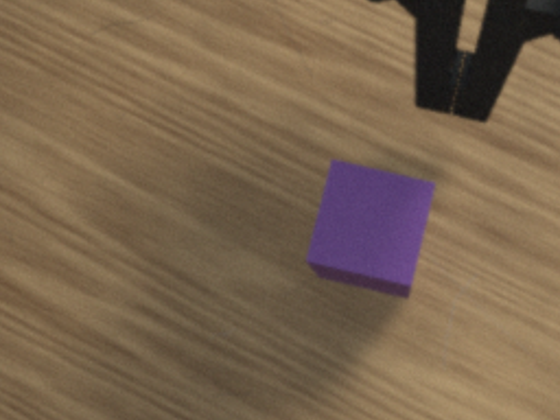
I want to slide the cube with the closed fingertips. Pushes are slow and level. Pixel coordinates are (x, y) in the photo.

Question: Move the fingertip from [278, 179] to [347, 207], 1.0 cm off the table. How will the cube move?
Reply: It slides, and turns clockwise by about 15° (seen from above).
